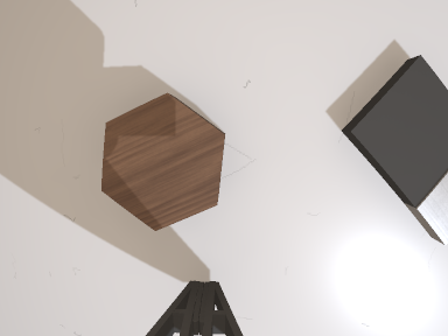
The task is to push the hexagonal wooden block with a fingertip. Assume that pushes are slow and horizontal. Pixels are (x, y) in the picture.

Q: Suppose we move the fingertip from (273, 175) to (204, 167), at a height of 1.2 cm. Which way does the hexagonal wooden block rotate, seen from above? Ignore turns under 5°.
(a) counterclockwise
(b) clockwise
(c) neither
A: c
